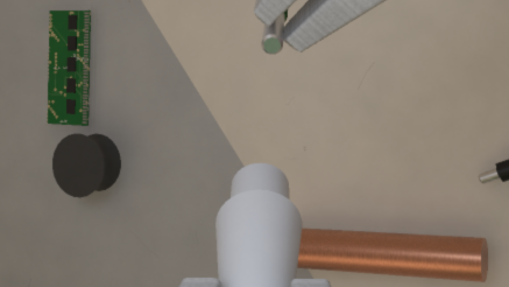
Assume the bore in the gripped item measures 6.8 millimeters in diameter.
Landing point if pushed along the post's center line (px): (271, 59)
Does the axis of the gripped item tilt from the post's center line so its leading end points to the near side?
Yes
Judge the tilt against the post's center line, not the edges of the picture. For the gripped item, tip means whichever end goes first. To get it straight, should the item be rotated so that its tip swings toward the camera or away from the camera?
Away from the camera
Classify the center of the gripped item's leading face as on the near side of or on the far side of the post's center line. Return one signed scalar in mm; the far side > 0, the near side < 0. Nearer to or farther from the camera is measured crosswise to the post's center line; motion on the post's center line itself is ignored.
+4.6
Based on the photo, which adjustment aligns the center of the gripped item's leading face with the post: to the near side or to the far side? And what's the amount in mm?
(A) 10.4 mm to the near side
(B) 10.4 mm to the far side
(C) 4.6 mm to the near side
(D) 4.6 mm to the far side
C
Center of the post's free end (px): (272, 45)
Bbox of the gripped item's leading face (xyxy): [231, 162, 288, 209]
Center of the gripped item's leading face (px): (260, 186)
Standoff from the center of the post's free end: 70.1 mm
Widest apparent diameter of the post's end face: 17 px
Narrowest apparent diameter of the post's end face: 15 px
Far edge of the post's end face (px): (271, 53)
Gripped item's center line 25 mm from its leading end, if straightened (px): (254, 258)
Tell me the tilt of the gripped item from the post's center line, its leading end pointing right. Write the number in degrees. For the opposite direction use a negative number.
-2
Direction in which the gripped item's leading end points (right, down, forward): [-0.03, -0.46, 0.89]
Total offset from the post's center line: 4.6 mm
